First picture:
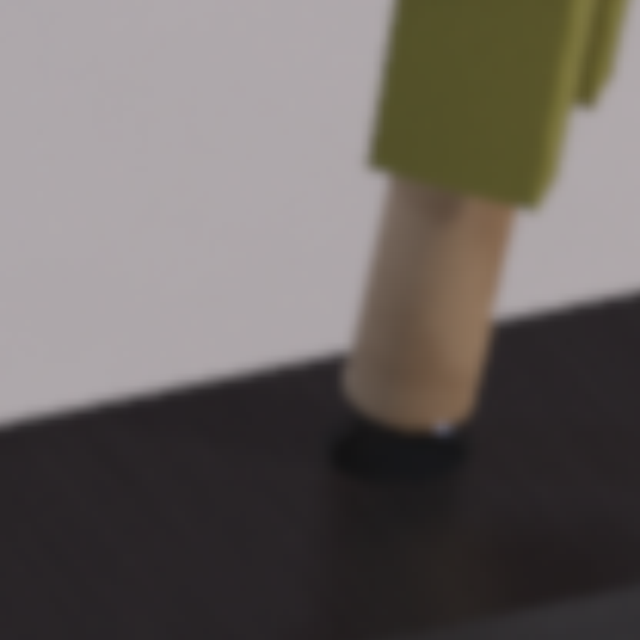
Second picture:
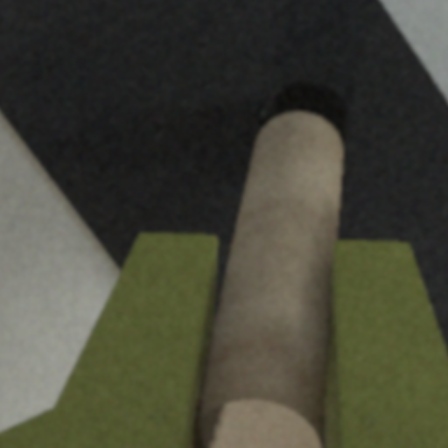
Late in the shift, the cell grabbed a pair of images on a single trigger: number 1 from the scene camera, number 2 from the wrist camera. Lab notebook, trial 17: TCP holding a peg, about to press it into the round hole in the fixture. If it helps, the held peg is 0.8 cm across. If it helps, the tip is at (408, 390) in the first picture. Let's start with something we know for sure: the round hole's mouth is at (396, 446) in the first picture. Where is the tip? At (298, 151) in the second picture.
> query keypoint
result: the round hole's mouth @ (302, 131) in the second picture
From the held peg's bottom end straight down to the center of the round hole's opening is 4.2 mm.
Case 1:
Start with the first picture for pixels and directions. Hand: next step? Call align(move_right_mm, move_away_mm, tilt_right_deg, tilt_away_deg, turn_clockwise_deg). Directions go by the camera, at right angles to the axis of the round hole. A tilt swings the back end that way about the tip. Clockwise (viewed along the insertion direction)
align(-0.7, 0.5, -11, 6, 0)
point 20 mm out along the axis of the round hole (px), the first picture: (396, 155)
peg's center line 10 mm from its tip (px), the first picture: (438, 256)
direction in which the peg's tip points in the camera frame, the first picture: [-0.10, 0.75, 0.65]
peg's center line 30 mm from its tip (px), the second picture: (266, 371)
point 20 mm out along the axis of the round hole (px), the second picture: (303, 201)
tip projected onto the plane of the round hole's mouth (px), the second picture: (298, 139)
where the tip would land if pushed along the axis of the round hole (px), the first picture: (407, 450)
